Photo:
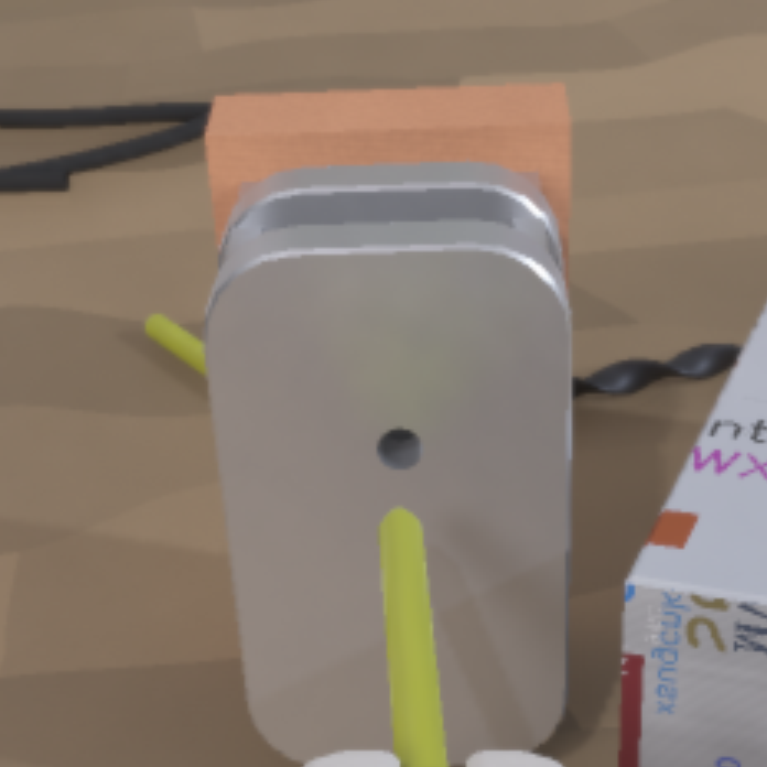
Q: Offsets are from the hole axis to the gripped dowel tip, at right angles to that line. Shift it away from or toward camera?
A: Toward

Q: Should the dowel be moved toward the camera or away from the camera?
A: toward the camera

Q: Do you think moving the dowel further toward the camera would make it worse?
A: No

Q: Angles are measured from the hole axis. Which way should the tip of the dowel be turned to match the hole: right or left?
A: Right
